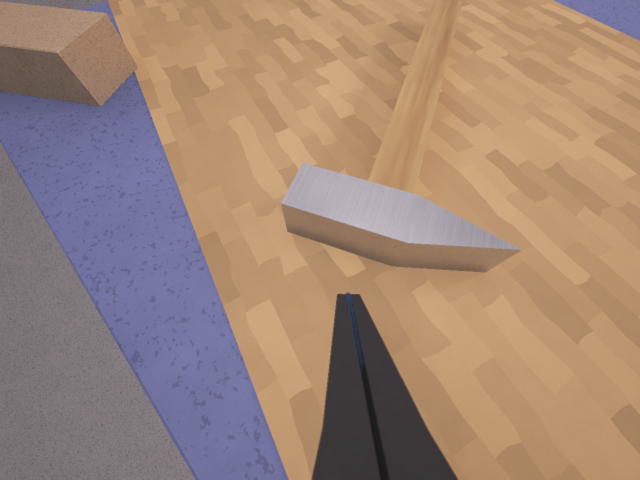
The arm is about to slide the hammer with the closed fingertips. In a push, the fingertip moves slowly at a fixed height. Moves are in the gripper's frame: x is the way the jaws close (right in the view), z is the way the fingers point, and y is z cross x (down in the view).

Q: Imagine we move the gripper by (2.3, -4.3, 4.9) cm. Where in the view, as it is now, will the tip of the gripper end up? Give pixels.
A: (384, 182)

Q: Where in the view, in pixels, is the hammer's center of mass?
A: (380, 197)

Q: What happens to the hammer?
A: It slides along with almost no turn.
